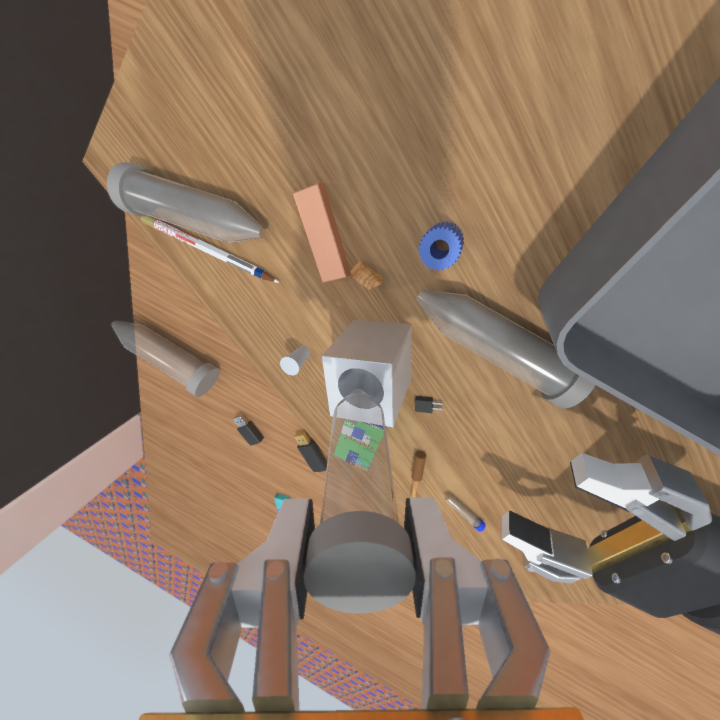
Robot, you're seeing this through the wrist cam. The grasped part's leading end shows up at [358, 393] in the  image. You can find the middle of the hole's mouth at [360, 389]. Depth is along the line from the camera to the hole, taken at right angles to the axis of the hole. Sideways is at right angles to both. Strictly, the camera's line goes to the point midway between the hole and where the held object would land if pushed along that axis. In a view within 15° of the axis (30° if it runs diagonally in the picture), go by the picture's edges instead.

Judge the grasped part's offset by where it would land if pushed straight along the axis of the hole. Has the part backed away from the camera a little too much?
Yes

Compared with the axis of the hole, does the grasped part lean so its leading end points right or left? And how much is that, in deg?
15 degrees left

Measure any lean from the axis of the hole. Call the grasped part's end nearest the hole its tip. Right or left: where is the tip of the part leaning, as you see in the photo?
left

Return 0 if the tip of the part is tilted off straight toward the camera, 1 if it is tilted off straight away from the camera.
1

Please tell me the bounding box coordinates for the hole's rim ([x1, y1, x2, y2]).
[337, 368, 383, 408]

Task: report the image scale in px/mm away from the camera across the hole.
1.3

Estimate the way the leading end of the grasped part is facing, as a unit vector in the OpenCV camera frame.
[-0.01, -0.40, 0.92]

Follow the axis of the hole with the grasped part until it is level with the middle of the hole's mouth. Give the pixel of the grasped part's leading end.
[359, 391]
